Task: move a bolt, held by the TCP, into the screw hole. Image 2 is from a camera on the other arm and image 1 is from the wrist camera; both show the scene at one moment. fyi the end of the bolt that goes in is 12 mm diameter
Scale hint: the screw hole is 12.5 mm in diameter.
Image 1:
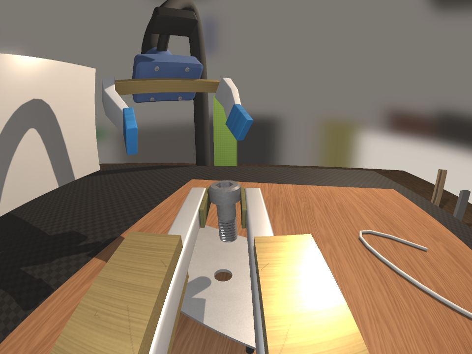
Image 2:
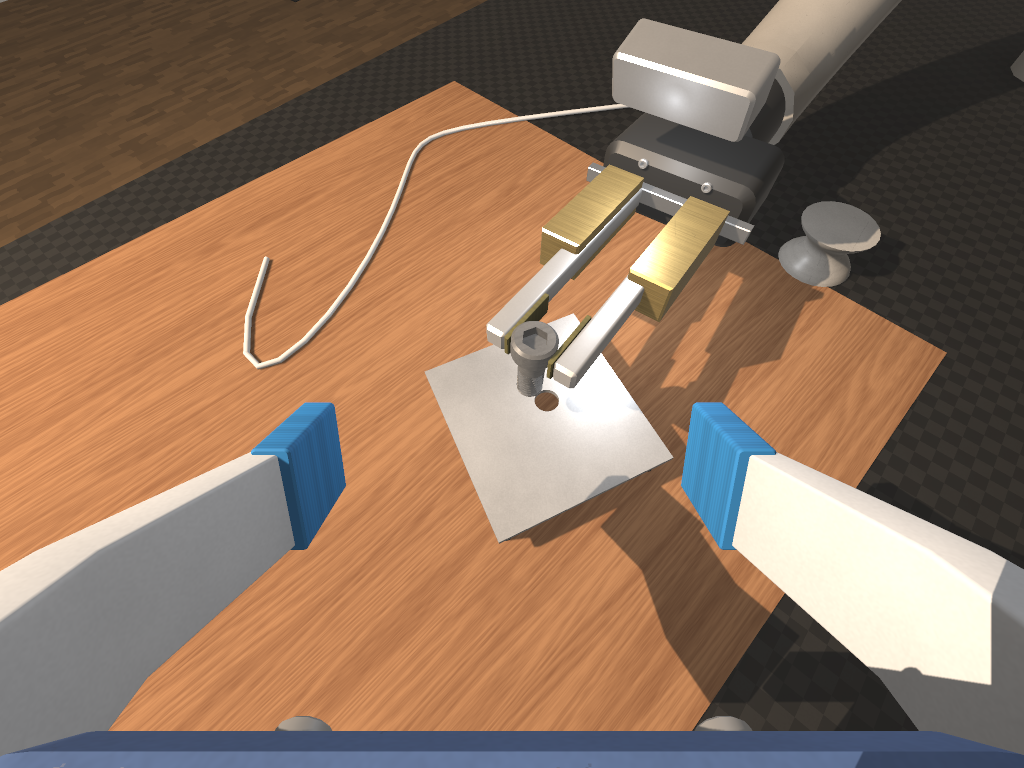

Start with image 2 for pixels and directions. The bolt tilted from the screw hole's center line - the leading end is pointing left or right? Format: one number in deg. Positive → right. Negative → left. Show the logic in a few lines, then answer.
Leading end at [529, 385]
30 mm back along its center line: [533, 348]
If it were straight, that would be at [529, 347]
The difference has a component of 4.1 px right
At about 2.52 px/mm, that's 4.1 / 2.52 = 1.6 mm
Its upper end leans asin(1.6 / 30) = 3° that way, so its leading end points left
Answer: -3
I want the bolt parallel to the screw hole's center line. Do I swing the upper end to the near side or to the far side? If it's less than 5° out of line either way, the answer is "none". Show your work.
Leading end at [529, 385]
30 mm back along its center line: [533, 348]
If it were straight, that would be at [529, 347]
The difference has a component of 0.6 px to the near side
At about 2.07 px/mm, that's 0.6 / 2.07 = 0.3 mm
Its upper end leans asin(0.3 / 30) = 1° that way, so its leading end points to the far side
Answer: none
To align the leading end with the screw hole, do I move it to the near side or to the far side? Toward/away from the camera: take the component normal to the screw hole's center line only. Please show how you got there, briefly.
Image 2: leading end at [529, 385], screw hole at [546, 400]
Image 1: leading end at [228, 237], screw hole at [223, 275]
Let g be the gap along the axis, d the offset away from image 2's camera, and s the offset to the right in image 2
s ≈ -8.6 mm
In image 2 it looks 5.8 mm out along the axis: 0.48 g + 0.88 d + 0.03 s = 5.8
In image 1 it looks 24.6 mm out along the axis: 0.71 g - 0.62 d - 0.32 s = 24.6
Solving: g = 24.9 mm, d = -6.7 mm
Answer: far side
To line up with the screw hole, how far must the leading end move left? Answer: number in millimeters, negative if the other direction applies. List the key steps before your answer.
Leading end at [529, 385], screw hole at [546, 400]
Gap along the axis ≈ 24.9 mm
Pushed straight in, it lands at [529, 411]
Its miss has a component of 17.2 px left
Scale that way ≈ 1.99 px/mm
Offset = 17.2 / 1.99 = 8.6 mm
Answer: -8.6
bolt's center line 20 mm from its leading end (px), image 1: [226, 210]
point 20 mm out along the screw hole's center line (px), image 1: [222, 252]
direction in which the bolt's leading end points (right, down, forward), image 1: [0.05, 0.95, 0.30]
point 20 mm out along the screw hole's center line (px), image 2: [548, 379]
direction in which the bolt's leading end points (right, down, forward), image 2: [-0.03, 0.50, 0.86]
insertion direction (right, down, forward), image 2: [0.02, 0.51, 0.86]
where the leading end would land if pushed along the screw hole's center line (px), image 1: [229, 265]
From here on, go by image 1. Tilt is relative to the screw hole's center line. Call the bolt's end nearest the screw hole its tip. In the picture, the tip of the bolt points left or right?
right
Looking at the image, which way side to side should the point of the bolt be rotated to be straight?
Left
